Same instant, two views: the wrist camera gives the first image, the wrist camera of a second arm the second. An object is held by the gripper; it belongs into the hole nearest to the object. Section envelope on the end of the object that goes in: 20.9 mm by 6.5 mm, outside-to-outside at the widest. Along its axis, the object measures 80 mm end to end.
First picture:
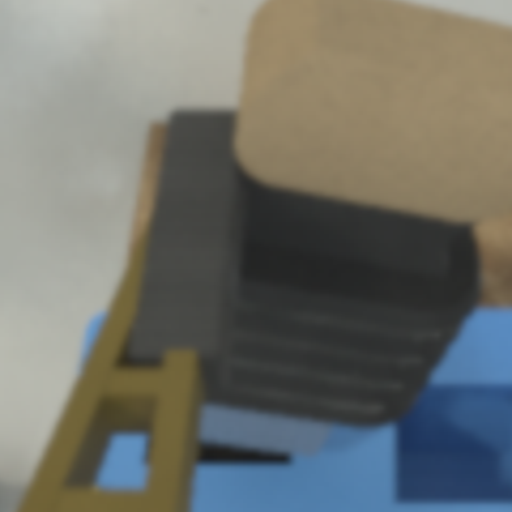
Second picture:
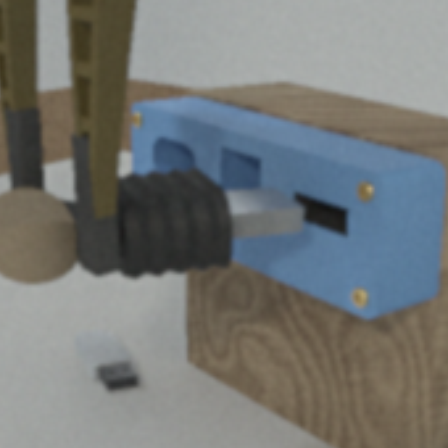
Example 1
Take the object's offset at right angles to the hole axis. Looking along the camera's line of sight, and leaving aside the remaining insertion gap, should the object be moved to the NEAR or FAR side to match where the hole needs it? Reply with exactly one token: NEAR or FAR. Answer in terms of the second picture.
NEAR
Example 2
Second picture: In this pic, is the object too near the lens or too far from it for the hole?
Too far
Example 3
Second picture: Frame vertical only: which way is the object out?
Toward the top
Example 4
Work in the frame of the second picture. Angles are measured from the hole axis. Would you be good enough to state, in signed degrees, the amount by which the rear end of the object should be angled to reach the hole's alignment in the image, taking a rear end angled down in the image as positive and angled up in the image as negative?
+5°
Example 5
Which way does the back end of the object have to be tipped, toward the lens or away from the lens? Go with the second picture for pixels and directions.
Toward the lens
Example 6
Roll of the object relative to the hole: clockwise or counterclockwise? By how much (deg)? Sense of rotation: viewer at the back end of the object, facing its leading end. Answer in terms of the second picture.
0°
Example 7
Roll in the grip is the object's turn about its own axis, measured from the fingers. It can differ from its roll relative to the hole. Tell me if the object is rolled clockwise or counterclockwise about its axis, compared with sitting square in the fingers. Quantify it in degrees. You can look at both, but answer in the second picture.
0°
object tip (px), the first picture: (246, 427)
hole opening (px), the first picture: (219, 442)
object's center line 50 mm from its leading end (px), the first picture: (340, 220)
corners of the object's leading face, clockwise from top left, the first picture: (180, 398), (313, 419), (311, 456), (175, 436)
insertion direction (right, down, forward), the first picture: [0.00, 0.65, 0.76]
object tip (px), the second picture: (289, 208)
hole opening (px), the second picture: (320, 213)
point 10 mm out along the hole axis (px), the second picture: (291, 219)
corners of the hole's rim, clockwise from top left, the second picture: (294, 190), (348, 209), (347, 237), (293, 217)
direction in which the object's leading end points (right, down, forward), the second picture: [0.84, -0.08, 0.53]
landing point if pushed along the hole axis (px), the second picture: (308, 204)
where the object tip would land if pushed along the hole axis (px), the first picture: (250, 450)
